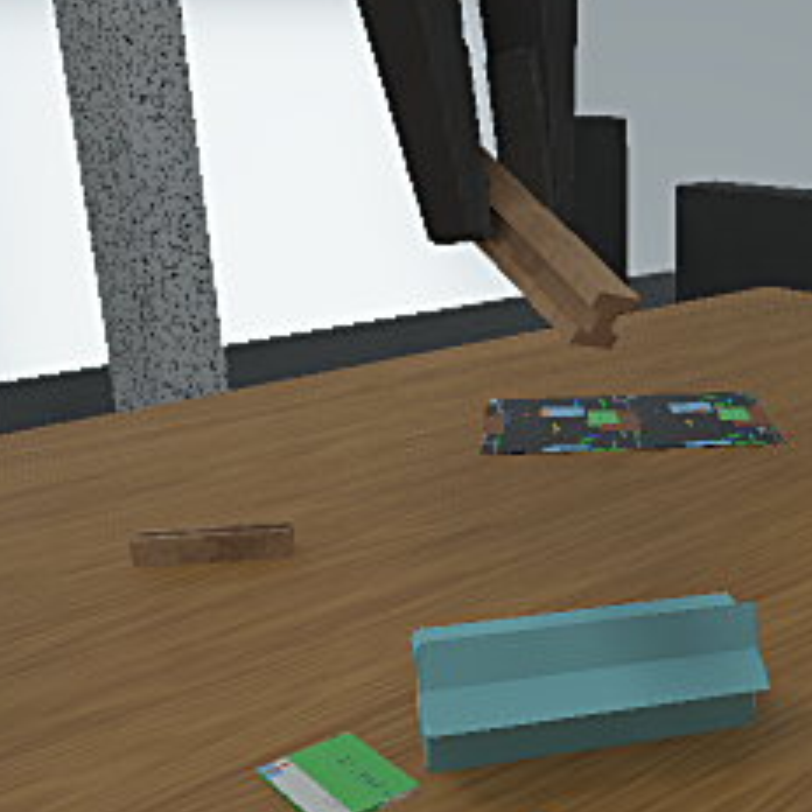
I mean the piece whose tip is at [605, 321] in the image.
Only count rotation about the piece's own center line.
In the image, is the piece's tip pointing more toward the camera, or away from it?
toward
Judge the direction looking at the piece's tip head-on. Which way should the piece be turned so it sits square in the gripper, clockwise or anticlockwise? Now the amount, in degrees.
anticlockwise, 17.0 deg
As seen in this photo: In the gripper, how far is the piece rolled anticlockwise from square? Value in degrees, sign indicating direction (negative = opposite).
-17.0
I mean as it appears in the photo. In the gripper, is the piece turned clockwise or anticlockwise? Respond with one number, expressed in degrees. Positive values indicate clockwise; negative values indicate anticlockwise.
+17.0
